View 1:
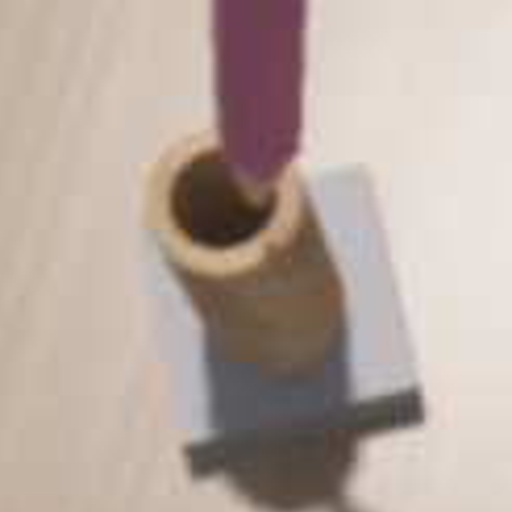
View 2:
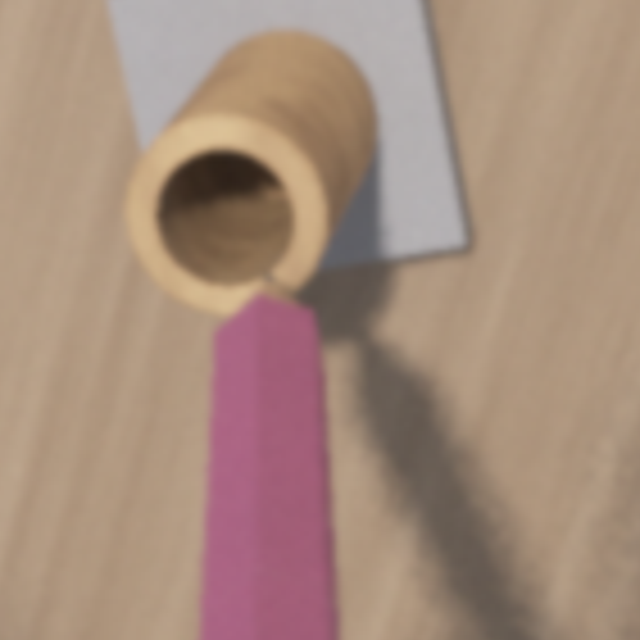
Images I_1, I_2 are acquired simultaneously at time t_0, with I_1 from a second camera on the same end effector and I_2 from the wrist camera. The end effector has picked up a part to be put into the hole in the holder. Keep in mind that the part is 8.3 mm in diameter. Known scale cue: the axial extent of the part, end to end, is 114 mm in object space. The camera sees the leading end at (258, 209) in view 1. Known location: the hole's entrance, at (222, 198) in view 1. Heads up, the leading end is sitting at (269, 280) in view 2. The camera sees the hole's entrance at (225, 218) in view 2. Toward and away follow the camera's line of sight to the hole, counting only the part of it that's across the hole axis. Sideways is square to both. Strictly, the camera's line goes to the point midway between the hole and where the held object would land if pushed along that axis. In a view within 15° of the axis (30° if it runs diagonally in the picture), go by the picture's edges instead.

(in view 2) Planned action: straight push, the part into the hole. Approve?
No. Tilt the part's rear end 8° left and 5° away from the camera, pivoting on its leading end. Shift the part 5.4 mm left. Then push it straight in.

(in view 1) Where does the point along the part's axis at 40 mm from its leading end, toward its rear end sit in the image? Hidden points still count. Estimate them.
(258, 37)

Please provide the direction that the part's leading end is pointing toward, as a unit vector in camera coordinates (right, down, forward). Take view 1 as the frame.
[0.00, 0.31, 0.95]

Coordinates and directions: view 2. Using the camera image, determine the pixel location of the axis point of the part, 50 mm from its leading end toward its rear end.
(270, 501)

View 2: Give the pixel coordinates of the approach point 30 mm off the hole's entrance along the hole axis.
(151, 330)

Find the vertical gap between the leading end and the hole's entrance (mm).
5.0 mm

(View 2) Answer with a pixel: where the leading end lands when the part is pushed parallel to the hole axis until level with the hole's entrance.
(279, 262)

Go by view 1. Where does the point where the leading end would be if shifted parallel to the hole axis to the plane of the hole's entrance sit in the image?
(266, 227)

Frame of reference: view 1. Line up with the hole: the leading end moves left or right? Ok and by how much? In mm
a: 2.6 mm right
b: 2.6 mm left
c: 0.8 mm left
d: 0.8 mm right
b
